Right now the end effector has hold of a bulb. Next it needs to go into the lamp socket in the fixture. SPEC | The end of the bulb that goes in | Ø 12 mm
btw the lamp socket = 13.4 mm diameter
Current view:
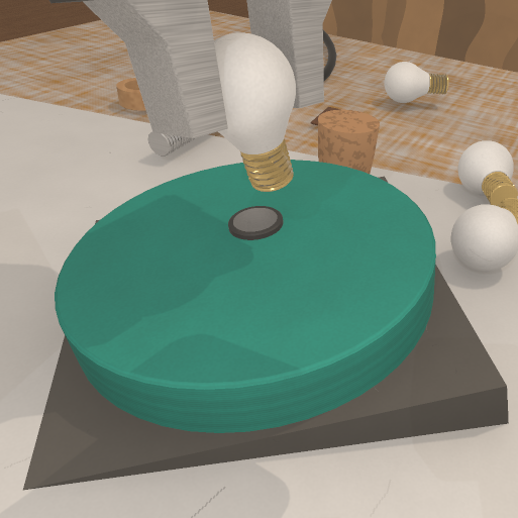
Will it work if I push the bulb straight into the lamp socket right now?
No. Swing the bulb's rear end 7.4 deg to the right and 6.6 deg away from the viewer, pivoting on its leading end. Move the bulb 6.7 mm to the left and 12.1 mm away from the viewer. Then push it straight in.
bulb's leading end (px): [272, 178]
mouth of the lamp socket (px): [255, 219]
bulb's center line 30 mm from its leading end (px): [240, 73]
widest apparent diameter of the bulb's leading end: 43 px
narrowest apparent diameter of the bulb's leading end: 24 px
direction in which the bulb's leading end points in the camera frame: [0.15, 0.70, 0.70]
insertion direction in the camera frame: [0.05, 0.80, 0.60]
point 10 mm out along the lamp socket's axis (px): [250, 190]
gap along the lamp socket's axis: 19.1 mm
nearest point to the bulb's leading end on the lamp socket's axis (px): [245, 162]
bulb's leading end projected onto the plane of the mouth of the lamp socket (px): [281, 237]
